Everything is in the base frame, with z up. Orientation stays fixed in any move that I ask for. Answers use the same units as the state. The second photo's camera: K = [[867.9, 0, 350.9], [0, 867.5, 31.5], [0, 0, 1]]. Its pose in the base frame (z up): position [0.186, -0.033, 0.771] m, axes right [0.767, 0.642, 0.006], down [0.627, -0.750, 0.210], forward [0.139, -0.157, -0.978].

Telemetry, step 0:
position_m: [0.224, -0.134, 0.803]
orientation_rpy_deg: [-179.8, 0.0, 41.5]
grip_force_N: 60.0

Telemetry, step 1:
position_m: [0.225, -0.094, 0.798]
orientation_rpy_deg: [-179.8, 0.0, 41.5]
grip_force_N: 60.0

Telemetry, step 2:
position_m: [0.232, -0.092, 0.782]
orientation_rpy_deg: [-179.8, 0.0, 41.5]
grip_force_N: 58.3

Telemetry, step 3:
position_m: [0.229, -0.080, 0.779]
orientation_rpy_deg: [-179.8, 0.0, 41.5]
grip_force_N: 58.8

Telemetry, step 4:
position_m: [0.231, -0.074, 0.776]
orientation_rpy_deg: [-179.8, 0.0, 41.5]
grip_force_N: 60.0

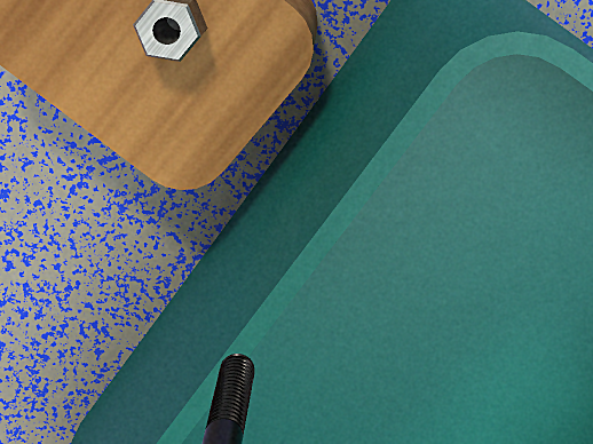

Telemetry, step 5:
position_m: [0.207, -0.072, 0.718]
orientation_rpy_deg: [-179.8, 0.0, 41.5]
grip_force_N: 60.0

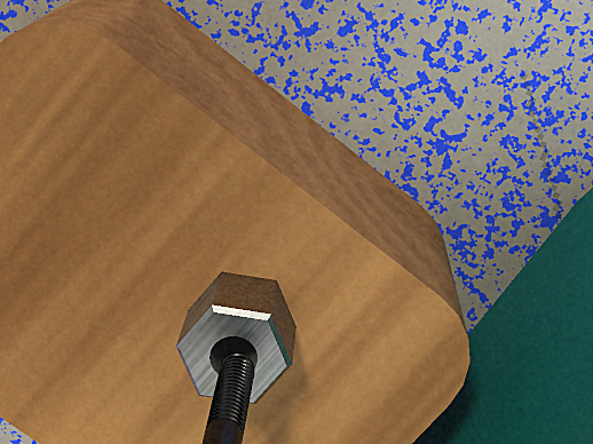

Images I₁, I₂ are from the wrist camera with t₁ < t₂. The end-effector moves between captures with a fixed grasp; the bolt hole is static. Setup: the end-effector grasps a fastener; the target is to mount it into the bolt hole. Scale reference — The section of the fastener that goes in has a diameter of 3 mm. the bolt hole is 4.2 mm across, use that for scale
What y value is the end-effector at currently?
-0.072 m
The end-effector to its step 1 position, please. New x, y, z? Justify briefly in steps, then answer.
Now at [0.207, -0.072, 0.718]
Move by [0.018, -0.022, 0.080]
x: 0.207 + 0.018 = 0.225
y: -0.072 - 0.022 = -0.094
z: 0.718 + 0.080 = 0.798
So: [0.225, -0.094, 0.798]
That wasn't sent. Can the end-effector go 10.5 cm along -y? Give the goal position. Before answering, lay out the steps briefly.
Now at [0.207, -0.072, 0.718]
Move by [0.000, -0.105, 0.000]
x: 0.207 + 0.000 = 0.207
y: -0.072 - 0.105 = -0.177
z: 0.718 + 0.000 = 0.718
So: [0.207, -0.177, 0.718]
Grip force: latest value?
60.0 N
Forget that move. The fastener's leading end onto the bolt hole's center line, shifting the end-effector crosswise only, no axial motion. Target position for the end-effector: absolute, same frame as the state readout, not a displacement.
[0.207, -0.072, 0.718]
